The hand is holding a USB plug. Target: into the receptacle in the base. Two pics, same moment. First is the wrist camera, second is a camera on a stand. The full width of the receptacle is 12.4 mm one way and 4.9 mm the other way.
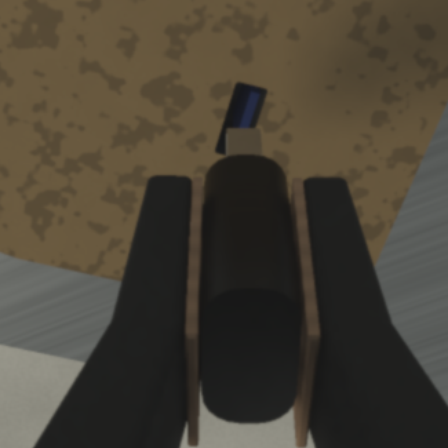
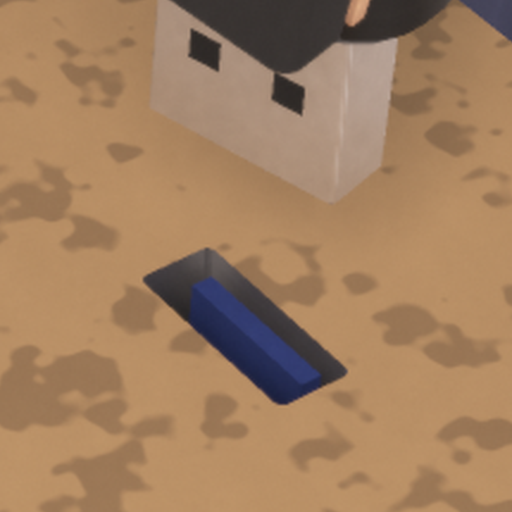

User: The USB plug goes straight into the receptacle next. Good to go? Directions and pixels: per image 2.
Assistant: Not yet. Twist the USB plug 15 deg clockwise, as seen from its rear end. Then push it straight in.
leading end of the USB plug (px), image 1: (242, 166)
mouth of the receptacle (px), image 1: (240, 121)
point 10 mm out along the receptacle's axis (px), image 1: (242, 155)
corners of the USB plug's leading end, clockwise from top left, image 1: (226, 127), (260, 127), (257, 204), (225, 203)
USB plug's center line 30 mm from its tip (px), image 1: (248, 314)
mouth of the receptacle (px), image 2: (244, 325)
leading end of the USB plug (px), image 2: (264, 138)
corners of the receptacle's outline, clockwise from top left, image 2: (138, 278), (209, 245), (351, 372), (279, 408)
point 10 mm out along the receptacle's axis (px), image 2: (258, 183)
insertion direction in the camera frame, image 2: [-0.03, 0.70, 0.72]
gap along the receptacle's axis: 13.1 mm
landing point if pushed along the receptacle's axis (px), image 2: (244, 325)
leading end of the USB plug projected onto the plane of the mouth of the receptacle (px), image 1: (240, 121)
